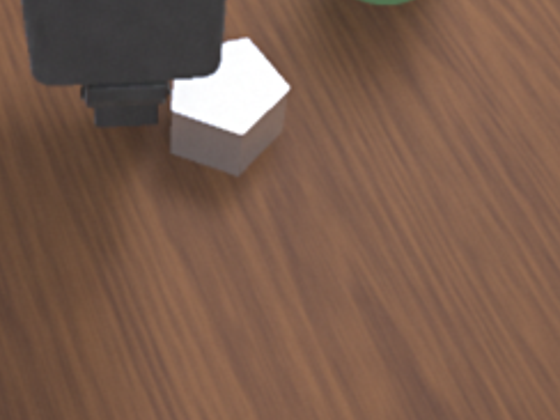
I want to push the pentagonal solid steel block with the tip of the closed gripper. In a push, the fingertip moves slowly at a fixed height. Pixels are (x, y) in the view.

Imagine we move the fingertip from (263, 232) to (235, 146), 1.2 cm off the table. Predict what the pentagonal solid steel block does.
It slides along with almost no turn.
